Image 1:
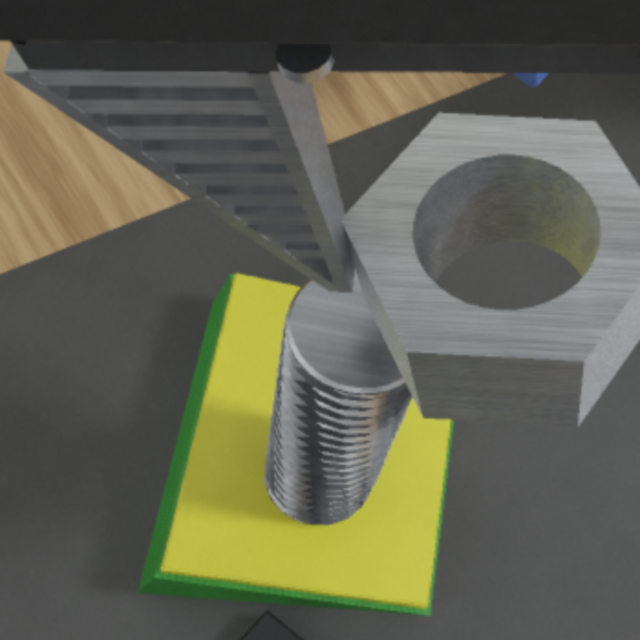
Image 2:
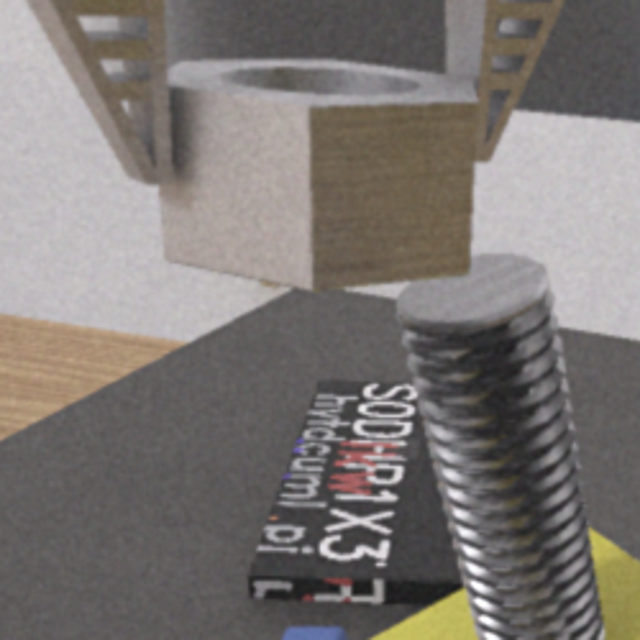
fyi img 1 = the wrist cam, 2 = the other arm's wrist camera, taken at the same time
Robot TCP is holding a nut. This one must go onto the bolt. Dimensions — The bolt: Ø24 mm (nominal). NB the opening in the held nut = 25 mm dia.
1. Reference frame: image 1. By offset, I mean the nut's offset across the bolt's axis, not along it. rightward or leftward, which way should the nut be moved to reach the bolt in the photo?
leftward
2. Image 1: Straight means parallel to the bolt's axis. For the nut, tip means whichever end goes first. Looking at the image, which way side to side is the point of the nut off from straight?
Right
